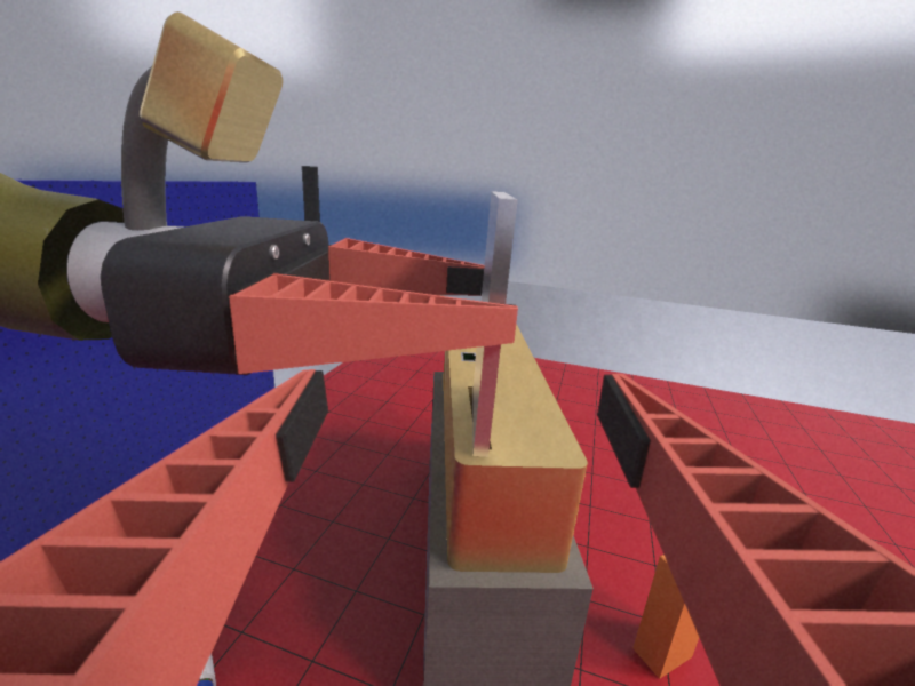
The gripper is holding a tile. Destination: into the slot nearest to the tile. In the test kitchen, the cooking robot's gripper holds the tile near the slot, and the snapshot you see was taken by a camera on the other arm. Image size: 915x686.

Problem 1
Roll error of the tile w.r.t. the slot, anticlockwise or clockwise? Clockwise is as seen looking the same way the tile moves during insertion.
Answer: clockwise
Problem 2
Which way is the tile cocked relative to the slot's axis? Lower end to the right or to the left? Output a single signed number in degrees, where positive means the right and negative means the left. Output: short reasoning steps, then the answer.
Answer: Lower end at (479, 419)
50 mm back along its center line: (490, 315)
If it were straight, that would be at (488, 315)
The difference has a component of 1.2 px to the right
At about 2.4 px/mm, that's 1.2 / 2.4 = 0.5 mm
Its top leans asin(0.5 / 50) = 1° that way, so its lower end points to the left
Answer: -1
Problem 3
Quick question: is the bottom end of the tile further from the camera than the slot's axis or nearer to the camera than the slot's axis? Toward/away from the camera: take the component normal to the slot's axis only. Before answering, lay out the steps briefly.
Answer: Lower end at (479, 419), slot at (478, 413)
Gap along the axis ≈ 0.2 mm
Pushed straight in, it lands at (479, 420)
Its miss has a component of 6.3 px nearer to the camera
Scale that way ≈ 1.09 px/mm
Offset = 6.3 / 1.09 = 5.8 mm
Answer: nearer
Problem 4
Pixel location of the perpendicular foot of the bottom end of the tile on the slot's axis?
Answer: (478, 413)
